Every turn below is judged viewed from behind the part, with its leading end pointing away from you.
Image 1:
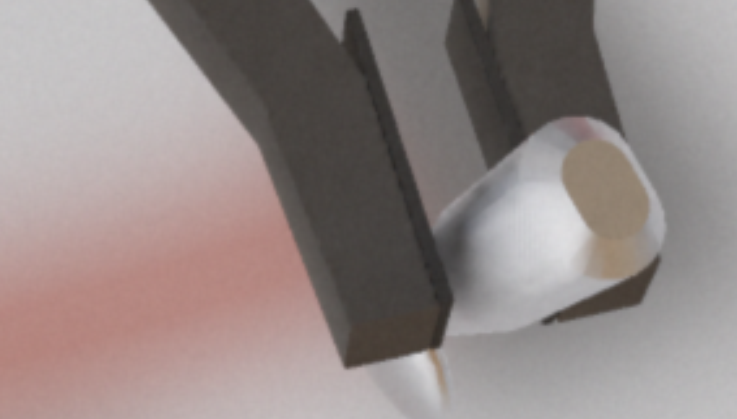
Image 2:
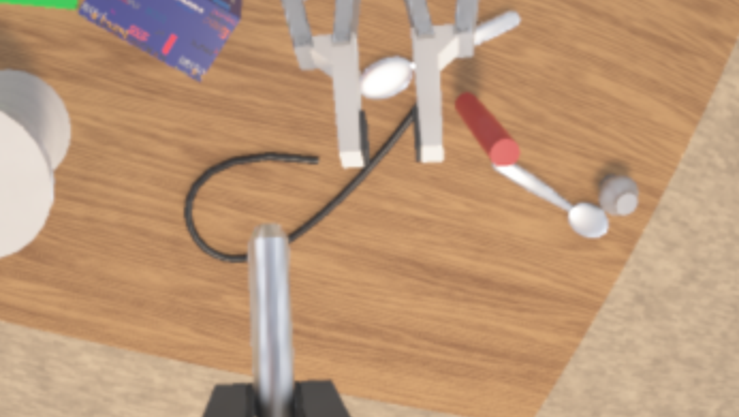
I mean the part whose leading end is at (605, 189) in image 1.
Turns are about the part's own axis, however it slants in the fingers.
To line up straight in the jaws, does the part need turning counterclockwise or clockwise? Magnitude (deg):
15 degrees counterclockwise

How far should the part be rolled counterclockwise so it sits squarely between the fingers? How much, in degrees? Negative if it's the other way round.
15

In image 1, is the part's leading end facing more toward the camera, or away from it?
toward
